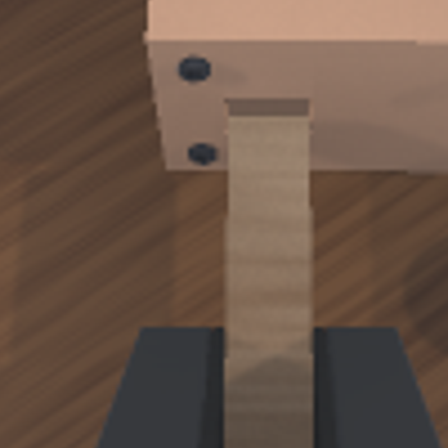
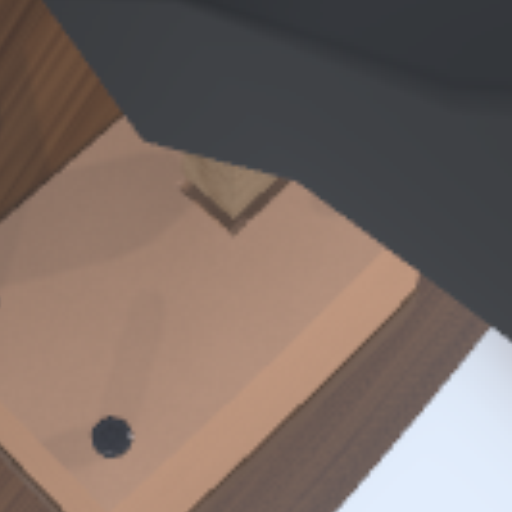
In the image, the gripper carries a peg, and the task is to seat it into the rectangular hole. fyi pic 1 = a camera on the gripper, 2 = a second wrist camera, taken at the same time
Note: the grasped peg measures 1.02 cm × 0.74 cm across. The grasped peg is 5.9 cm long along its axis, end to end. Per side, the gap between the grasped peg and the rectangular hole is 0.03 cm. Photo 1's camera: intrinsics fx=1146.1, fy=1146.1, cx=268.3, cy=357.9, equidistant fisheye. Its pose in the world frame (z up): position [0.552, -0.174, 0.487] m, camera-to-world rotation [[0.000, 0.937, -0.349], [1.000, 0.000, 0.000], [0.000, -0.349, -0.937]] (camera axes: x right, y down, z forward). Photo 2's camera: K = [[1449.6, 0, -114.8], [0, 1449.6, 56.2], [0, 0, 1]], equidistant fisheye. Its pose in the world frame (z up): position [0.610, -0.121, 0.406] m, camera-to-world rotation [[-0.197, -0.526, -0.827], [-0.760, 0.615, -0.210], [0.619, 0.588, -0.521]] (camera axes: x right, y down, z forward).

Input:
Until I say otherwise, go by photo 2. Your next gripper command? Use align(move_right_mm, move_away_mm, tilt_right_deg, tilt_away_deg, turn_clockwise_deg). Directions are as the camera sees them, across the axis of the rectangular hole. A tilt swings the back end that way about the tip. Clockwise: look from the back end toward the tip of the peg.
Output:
align(-0.1, 0.1, 0, 0, 0)
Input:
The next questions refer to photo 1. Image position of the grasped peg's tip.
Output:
(268, 127)
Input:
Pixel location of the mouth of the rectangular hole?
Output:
(268, 115)
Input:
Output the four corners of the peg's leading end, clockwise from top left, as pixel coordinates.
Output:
(234, 115), (303, 115), (301, 139), (236, 139)
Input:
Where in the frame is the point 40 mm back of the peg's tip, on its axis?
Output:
(268, 419)
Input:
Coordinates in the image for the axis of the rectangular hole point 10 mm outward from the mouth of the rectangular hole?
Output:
(268, 181)
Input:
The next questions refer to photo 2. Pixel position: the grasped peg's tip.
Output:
(241, 168)
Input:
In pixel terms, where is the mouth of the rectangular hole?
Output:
(240, 176)
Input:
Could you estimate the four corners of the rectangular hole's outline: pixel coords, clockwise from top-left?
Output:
(179, 185), (248, 121), (301, 167), (232, 232)
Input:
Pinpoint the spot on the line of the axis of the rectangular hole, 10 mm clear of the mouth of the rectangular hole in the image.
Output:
(242, 131)
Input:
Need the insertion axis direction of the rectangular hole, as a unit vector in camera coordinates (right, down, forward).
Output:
[0.20, 0.53, 0.83]
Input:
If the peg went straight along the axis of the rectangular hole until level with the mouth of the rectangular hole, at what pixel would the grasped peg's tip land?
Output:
(241, 176)
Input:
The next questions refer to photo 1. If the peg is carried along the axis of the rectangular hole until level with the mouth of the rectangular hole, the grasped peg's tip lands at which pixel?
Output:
(268, 115)
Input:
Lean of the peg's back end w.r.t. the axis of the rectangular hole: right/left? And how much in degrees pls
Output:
0°
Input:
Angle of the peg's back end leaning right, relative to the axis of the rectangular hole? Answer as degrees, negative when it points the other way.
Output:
0
